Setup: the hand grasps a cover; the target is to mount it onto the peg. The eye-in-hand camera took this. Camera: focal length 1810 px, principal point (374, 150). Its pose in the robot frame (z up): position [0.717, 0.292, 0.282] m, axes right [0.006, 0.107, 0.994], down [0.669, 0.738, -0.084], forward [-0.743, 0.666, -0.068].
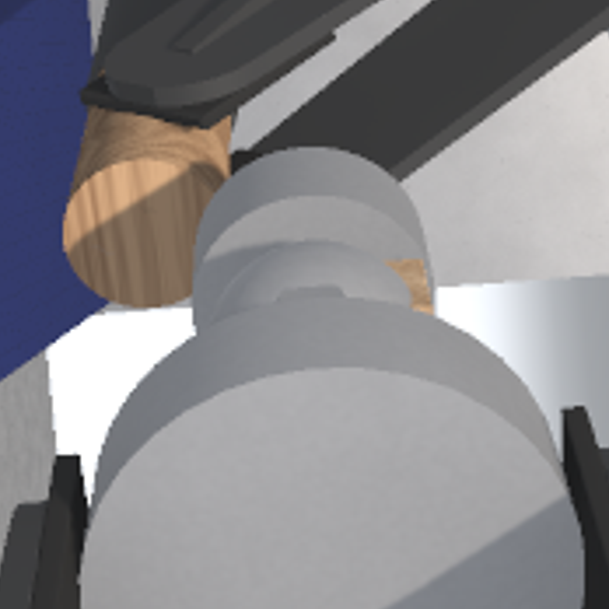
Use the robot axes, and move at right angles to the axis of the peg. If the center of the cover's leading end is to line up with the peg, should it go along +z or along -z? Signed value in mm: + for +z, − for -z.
-17

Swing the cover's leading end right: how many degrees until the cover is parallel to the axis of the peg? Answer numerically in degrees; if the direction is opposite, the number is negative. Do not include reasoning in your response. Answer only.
0

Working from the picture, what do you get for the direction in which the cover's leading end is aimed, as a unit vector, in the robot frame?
[-0.94, 0.33, -0.09]

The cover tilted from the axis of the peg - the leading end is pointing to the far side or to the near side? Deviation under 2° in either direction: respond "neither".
neither

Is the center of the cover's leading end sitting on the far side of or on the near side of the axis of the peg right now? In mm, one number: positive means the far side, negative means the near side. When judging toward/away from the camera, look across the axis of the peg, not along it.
-2

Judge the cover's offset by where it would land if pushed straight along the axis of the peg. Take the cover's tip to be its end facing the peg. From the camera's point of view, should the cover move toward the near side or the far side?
Toward the far side.
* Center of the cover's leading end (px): (310, 252)
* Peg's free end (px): (145, 235)
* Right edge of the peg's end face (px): (227, 237)
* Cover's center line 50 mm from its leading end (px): (331, 547)
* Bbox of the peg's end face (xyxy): [62, 159, 227, 308]
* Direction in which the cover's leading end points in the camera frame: [-0.06, -0.38, 0.92]
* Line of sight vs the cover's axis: 25°
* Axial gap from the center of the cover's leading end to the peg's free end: 8 mm
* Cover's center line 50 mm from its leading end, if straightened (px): (331, 547)
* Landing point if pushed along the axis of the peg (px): (307, 217)
